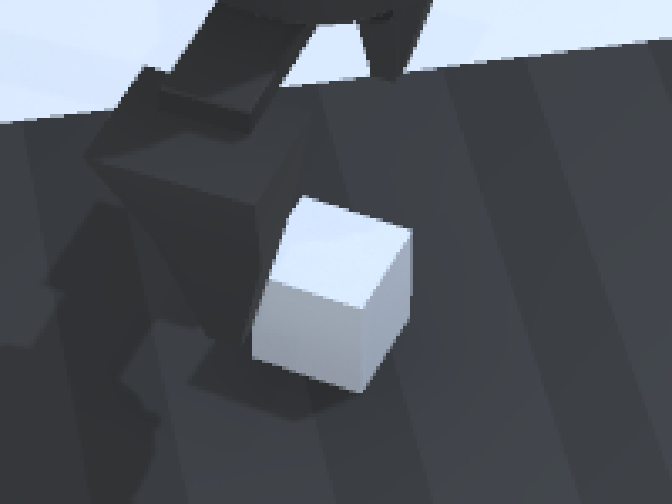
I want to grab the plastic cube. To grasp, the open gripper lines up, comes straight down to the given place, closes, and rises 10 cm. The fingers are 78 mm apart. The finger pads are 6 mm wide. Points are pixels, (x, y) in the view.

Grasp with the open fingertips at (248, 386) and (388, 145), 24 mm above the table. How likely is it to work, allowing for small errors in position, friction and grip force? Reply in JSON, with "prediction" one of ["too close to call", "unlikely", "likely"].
{"prediction": "too close to call"}
